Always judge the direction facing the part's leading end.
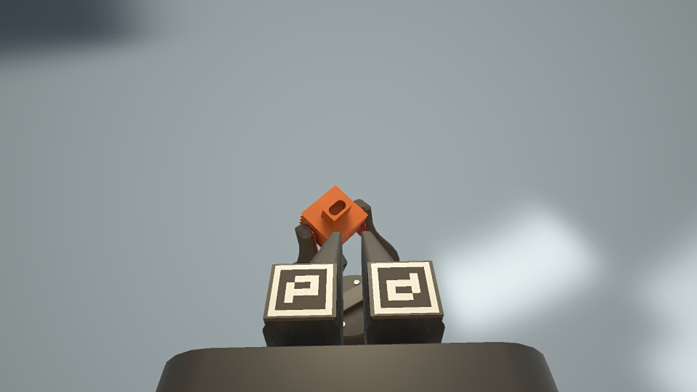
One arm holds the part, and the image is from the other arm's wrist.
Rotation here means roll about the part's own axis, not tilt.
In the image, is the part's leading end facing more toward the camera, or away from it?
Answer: toward

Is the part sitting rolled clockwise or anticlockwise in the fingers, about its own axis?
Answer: anticlockwise
